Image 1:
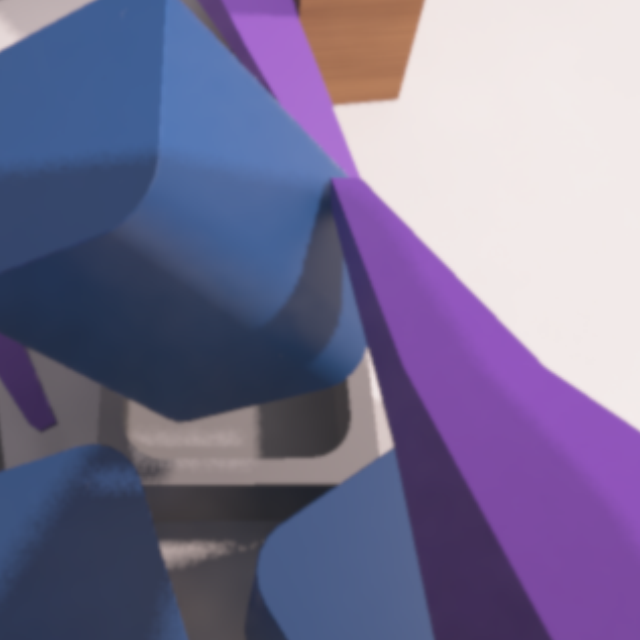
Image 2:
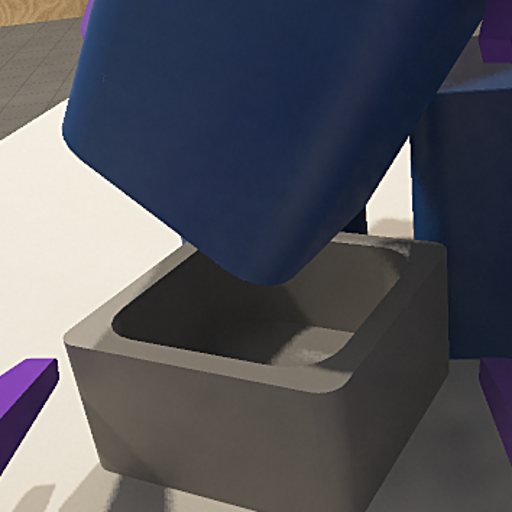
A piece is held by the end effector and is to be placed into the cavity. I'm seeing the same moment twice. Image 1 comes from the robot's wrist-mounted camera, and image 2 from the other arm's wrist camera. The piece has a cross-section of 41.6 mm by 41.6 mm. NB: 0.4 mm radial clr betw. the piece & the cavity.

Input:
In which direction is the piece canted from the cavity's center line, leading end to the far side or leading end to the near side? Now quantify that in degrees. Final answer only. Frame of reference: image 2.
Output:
22 degrees to the far side

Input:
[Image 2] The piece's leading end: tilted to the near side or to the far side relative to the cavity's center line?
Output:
Far side

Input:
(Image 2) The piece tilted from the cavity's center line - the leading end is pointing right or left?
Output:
Left

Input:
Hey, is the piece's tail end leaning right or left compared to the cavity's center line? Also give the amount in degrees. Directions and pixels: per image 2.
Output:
27 degrees right

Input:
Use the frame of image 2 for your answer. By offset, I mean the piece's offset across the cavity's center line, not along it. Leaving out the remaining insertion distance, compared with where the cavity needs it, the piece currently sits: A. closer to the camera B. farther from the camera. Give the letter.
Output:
B

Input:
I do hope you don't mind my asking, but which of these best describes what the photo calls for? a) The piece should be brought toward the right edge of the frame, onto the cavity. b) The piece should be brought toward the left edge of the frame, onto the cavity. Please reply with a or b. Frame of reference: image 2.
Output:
a

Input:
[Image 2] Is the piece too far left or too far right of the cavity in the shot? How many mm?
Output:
Left, 2.6 mm

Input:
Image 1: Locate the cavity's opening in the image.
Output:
x=235, y=349

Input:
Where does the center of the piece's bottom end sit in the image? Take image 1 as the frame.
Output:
x=253, y=291

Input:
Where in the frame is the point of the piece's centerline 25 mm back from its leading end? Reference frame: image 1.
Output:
x=167, y=226

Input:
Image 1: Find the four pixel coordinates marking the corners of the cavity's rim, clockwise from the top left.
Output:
x=130, y=253, x=335, y=252, x=355, y=458, x=120, y=460

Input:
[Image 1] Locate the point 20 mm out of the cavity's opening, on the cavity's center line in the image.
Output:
x=237, y=303

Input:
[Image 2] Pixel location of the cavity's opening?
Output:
x=264, y=290

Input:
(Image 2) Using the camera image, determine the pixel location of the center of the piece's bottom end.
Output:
x=228, y=162

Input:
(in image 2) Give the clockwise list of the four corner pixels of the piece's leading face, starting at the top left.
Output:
x=38, y=129, x=197, y=51, x=382, y=189, x=267, y=303

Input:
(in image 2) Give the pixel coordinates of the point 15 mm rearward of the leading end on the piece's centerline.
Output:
x=262, y=86

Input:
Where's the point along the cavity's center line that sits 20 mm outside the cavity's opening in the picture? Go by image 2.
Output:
x=247, y=180

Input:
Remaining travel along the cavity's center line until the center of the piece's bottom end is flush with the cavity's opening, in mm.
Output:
23.1 mm

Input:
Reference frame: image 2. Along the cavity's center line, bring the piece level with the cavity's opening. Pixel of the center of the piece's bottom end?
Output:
x=249, y=290

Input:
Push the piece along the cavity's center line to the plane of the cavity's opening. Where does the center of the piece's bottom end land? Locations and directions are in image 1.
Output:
x=248, y=345

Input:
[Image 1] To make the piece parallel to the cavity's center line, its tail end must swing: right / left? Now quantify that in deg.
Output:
34 degrees right

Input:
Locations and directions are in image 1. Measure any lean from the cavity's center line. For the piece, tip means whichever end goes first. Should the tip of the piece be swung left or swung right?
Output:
It should be swung left.

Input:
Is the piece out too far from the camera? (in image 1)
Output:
Yes

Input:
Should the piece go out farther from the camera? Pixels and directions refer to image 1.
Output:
No
